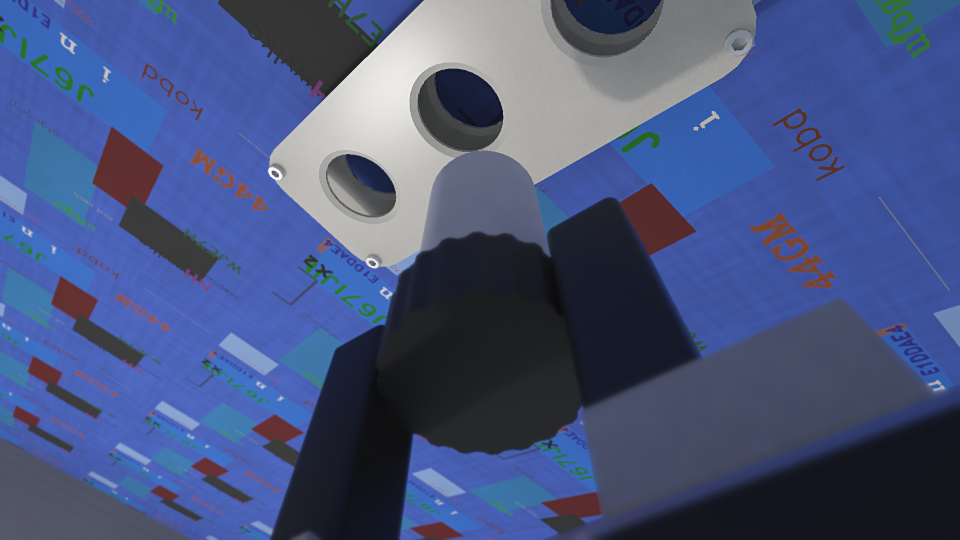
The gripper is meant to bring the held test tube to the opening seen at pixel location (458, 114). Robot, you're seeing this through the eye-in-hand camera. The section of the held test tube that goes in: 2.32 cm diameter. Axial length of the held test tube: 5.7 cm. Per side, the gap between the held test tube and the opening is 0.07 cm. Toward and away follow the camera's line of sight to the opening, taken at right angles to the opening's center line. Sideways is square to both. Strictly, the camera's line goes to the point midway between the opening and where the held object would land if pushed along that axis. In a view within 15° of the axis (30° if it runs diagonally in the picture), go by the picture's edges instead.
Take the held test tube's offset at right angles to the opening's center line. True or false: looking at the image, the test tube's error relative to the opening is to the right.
True

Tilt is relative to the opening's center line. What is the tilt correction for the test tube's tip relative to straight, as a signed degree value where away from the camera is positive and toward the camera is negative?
-18.3°

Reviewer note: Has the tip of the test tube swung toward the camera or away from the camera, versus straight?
The tip has swung 18.3° away from the camera.

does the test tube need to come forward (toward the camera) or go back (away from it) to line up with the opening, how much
back, 8 mm

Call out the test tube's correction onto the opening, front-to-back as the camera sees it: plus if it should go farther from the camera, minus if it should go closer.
+8 mm

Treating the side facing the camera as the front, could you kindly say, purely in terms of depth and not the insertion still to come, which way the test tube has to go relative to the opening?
Toward the back

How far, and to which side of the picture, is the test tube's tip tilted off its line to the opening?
8.8° to the left

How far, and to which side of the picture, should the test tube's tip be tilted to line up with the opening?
8.8° to the right

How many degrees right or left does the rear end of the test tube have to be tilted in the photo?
8.8° left.
